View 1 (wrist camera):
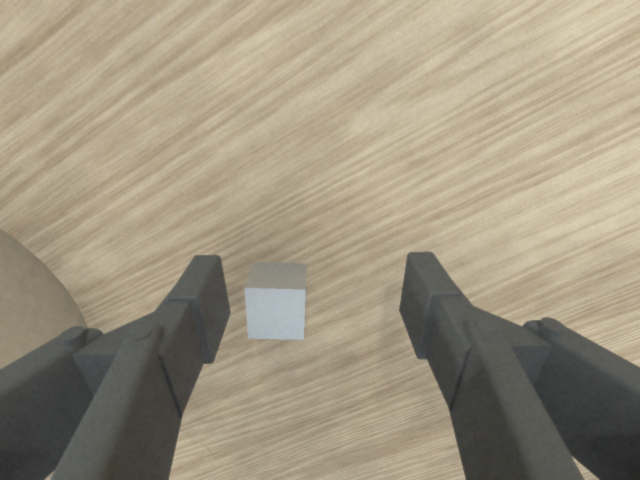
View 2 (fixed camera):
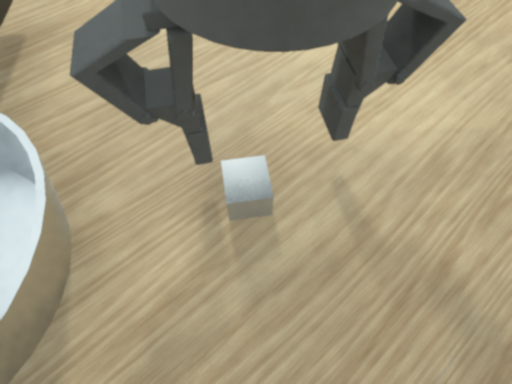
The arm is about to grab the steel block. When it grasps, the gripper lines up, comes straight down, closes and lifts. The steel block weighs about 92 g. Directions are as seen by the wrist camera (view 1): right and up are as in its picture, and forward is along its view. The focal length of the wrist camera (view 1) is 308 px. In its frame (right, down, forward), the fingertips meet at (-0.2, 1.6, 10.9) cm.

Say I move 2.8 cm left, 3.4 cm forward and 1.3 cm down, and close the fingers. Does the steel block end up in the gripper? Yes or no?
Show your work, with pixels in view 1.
Open fingertips: (187, 302) and (322, 300)
Their height above the table: 0.2 cm
Way in: clear.
The fingers overlap it by 1.7 cm from their tips.
Width at the pads: 2.3 cm
Once gripped, the pads press on it head-on.
Weight: about 92 g
Center of mass: (277, 300), 0.7 cm horizontally from the middle of where it's gripped
The pads can hold that.
Answer: Yes

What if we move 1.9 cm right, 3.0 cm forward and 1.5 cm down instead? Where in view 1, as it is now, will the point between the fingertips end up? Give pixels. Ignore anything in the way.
(358, 308)
